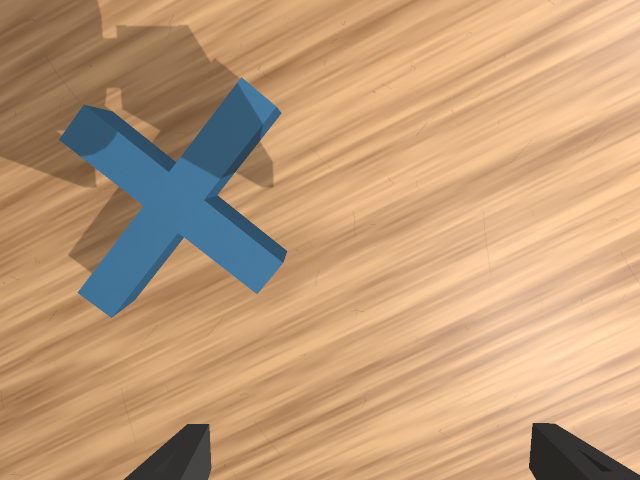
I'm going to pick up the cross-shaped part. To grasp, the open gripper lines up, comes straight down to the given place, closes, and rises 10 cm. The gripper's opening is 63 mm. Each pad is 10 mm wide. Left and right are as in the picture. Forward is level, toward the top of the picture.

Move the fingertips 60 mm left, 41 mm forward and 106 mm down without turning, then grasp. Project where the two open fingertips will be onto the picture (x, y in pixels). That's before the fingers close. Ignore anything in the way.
(118, 196) and (274, 196)

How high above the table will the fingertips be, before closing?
5 mm

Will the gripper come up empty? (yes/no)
no

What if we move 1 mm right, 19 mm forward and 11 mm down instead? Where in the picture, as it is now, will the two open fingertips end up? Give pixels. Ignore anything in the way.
(221, 335) and (517, 334)

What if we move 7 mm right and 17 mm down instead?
(256, 403) and (526, 402)

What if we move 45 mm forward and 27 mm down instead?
(229, 206) and (493, 206)
